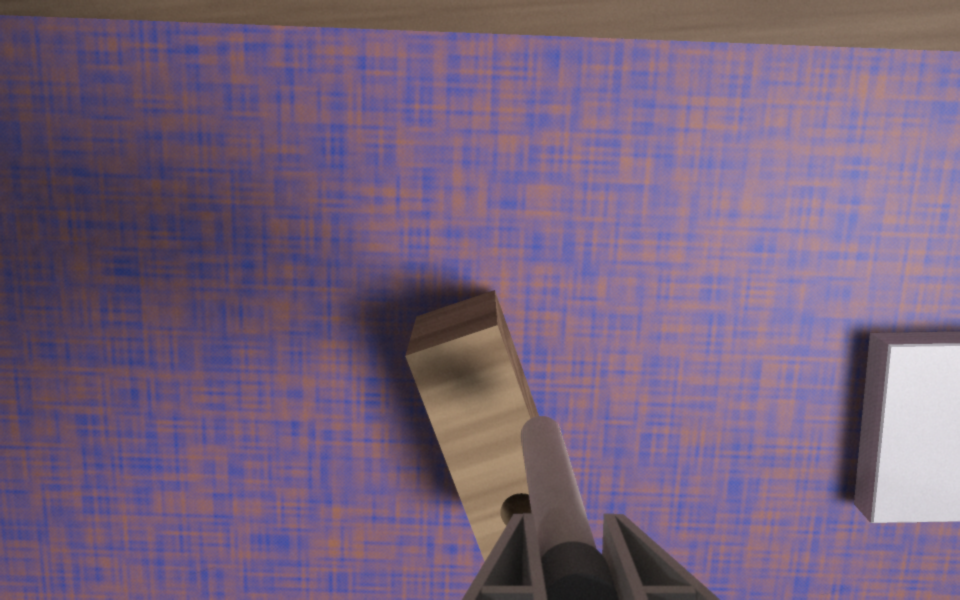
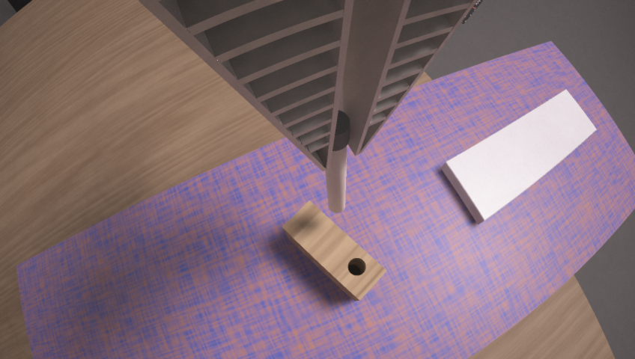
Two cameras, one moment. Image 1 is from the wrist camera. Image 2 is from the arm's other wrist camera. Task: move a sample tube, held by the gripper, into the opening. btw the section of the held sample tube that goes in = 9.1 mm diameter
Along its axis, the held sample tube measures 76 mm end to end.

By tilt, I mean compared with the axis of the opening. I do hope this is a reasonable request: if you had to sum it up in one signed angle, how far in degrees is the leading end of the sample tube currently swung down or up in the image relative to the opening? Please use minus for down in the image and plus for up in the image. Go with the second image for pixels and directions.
-4°
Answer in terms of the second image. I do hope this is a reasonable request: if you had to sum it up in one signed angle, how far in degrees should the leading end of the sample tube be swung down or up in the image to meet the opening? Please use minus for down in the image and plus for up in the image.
+4°
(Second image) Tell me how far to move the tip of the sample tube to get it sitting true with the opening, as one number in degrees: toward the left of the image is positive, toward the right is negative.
2°
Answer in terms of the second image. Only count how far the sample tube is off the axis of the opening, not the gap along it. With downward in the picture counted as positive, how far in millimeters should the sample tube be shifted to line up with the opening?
+30 mm
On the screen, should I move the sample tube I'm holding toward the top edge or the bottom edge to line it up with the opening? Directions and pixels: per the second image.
bottom
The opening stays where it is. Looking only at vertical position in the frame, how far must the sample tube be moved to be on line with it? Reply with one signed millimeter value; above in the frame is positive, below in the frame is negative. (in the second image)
-30 mm
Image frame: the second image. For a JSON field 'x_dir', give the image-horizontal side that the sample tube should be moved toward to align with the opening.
right
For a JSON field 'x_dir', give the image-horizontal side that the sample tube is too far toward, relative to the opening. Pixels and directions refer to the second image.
left
